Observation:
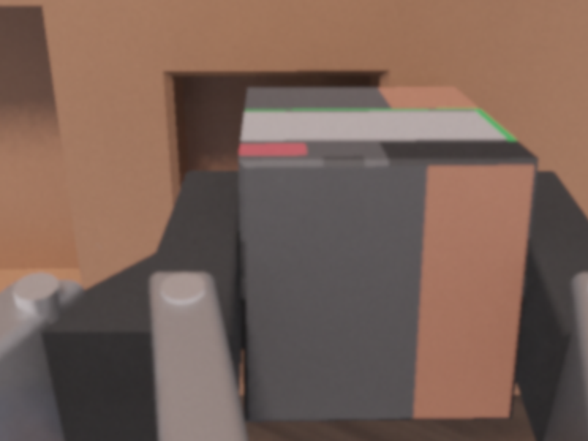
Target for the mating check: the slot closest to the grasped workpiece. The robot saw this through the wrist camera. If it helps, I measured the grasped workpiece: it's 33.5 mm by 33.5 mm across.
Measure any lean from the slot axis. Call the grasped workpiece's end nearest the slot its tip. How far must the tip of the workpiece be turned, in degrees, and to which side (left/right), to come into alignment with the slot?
2 degrees, right
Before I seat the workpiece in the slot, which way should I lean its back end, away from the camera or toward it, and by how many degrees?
Away from the camera, by 10 degrees.
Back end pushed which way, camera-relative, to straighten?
Away from the camera.
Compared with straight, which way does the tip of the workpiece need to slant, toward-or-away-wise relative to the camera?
Toward the camera
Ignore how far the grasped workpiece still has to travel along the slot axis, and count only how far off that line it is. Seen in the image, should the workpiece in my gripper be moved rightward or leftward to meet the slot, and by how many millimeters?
Leftward, 12 mm
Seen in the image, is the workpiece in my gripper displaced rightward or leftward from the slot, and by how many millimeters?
Rightward, 12 mm
